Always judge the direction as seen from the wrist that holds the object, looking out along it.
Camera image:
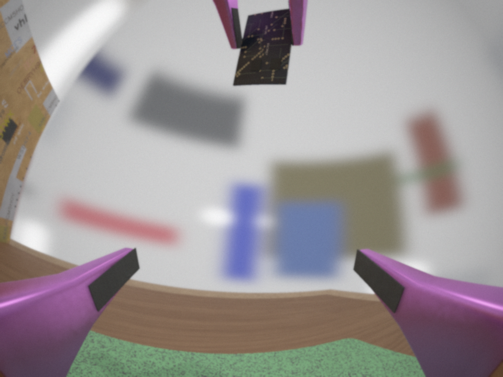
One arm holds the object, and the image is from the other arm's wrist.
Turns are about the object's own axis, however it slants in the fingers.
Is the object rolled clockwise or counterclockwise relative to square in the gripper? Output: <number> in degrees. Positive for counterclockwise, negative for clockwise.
-7.7
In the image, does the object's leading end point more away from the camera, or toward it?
toward
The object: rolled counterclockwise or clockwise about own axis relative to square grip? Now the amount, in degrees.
clockwise, 7.7°
